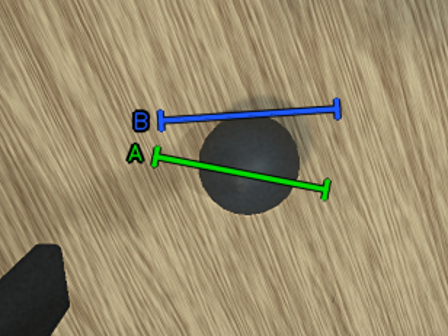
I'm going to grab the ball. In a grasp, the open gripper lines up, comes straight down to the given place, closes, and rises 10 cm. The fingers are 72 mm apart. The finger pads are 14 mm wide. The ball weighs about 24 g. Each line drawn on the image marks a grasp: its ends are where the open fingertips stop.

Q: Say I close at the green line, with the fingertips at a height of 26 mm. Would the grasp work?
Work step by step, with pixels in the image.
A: Open fingertips: [155, 156] and [325, 189]
Way in: clear.
The fingers overlap it by 17 mm from their tips.
Width at the pads: 40 mm
Once gripped, the pads press on it about 10° from head-on.
Weight: about 24 g
Center of mass: [249, 163], 3 mm horizontally from the middle of where it's gripped
The pads can hold that.
Answer: Yes.
